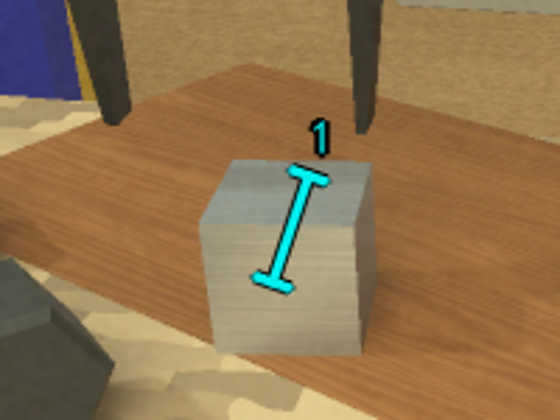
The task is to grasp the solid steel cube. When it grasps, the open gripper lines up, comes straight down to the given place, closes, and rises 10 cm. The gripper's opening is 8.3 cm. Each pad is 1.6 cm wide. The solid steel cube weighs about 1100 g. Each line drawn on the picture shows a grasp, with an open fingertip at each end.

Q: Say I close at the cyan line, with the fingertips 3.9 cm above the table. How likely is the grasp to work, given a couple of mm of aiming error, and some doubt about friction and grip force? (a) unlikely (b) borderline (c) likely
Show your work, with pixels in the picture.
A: Open fingertips: [272, 282] and [308, 175]
Way in: clear.
The fingers overlap it by 1.3 cm from their tips.
Width at the pads: 5.2 cm
Once gripped, the pads press on it head-on.
Weight: about 1100 g
Center of mass: [295, 255], 0.1 cm horizontally from the middle of where it's gripped
The pads can hold that.
Answer: c
